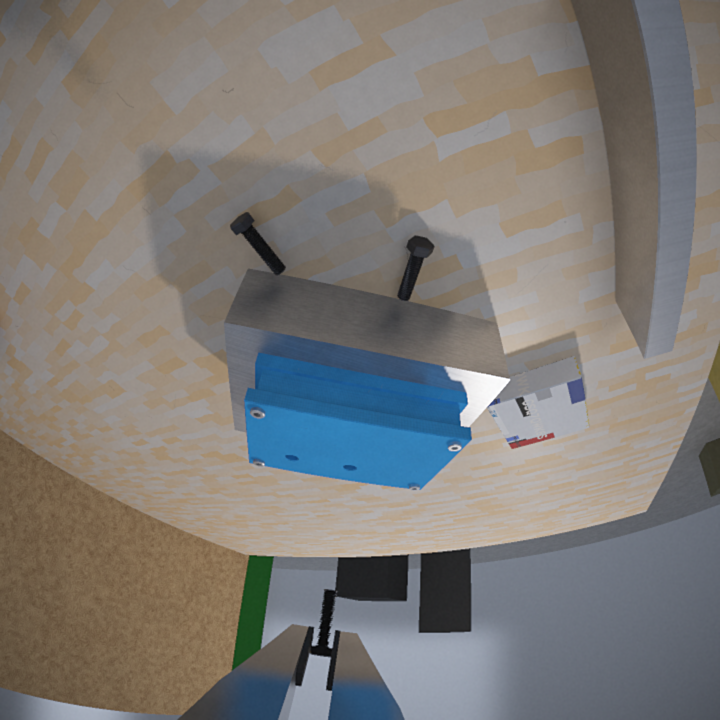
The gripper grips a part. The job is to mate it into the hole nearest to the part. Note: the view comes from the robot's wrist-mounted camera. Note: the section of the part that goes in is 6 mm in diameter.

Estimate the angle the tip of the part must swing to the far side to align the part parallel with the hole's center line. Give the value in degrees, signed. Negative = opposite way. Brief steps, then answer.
If it were straight, the part would be seen about 85° from end-on
It's seen about 83° from end-on
Its rear end leans 85 - 83 = 2° to the near side, so its tip points to the far side
Answer: -2
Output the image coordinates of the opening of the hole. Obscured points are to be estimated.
(349, 468)
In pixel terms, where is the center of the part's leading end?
(330, 590)
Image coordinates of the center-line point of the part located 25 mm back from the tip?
(322, 646)
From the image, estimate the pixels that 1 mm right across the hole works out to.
2.1
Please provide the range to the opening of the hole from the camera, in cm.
18.6 cm
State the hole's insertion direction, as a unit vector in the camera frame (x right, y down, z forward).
[0.07, -0.77, 0.64]
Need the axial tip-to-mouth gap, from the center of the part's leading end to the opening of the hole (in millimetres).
59.1 mm
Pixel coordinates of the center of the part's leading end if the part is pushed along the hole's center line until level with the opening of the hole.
(342, 466)
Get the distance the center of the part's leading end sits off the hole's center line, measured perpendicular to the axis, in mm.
3.2 mm
